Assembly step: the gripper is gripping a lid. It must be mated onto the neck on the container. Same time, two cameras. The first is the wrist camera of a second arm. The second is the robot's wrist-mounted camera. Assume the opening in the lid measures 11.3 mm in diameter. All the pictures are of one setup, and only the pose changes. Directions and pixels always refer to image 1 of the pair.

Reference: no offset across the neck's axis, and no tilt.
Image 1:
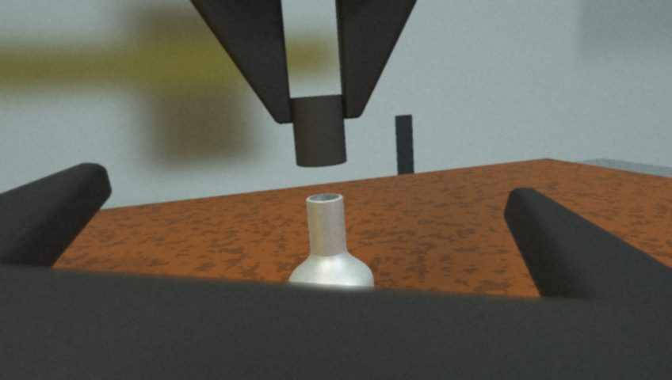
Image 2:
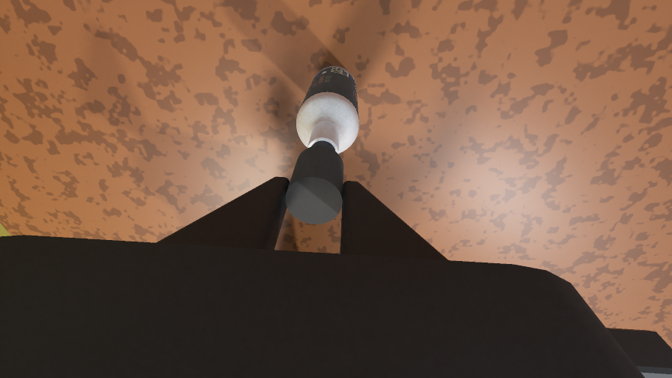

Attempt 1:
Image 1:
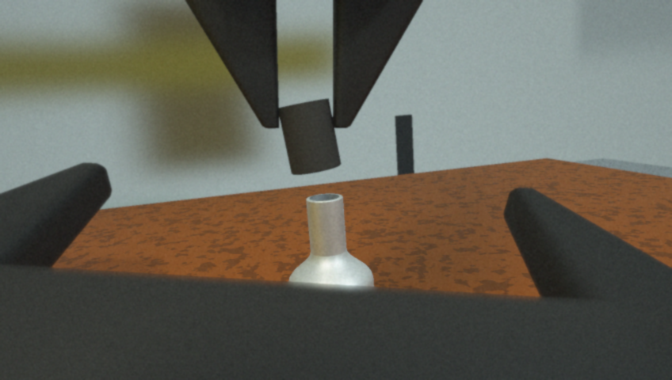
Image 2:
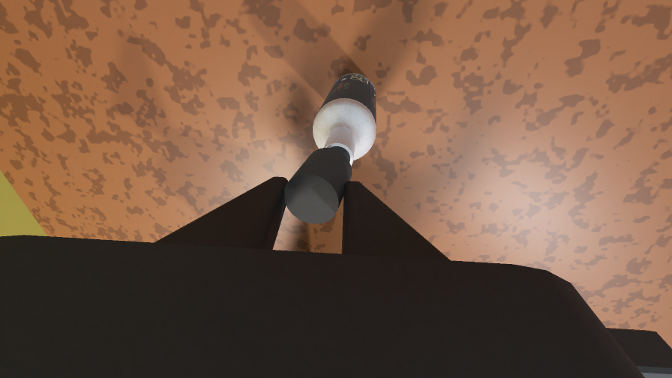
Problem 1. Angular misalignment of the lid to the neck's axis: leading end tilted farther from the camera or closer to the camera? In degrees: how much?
Closer, 2 degrees
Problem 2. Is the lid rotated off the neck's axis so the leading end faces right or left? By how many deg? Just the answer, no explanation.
Right, 7 degrees
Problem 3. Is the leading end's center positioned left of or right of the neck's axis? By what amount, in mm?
Left, 1.6 mm

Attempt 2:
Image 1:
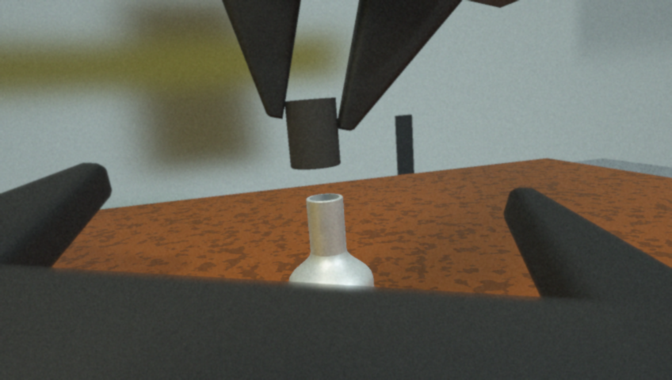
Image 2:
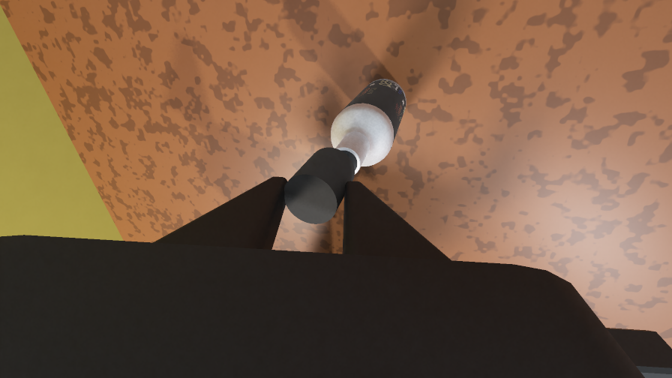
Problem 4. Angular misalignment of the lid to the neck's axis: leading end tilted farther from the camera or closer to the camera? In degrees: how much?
Closer, 1 degree
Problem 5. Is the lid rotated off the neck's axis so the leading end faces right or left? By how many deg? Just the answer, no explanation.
0 degrees
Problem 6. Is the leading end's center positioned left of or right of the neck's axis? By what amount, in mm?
Left, 1.8 mm

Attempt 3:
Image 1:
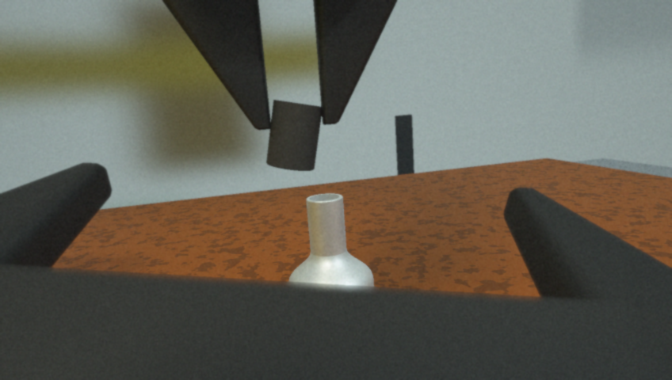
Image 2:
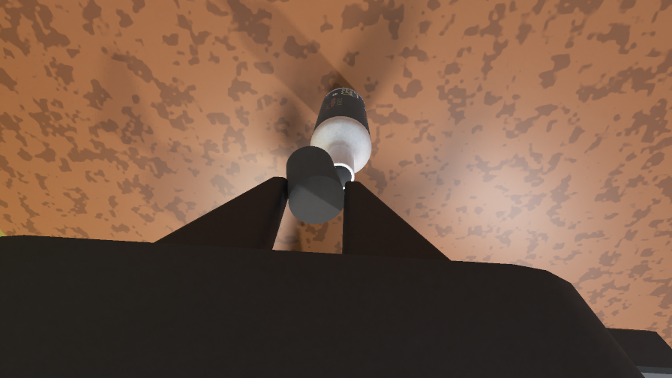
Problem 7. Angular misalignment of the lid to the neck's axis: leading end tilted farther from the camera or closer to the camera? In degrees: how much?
0 degrees
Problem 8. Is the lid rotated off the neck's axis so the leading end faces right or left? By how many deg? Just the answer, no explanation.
Left, 12 degrees
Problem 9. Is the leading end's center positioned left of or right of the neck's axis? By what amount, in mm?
Left, 9.3 mm
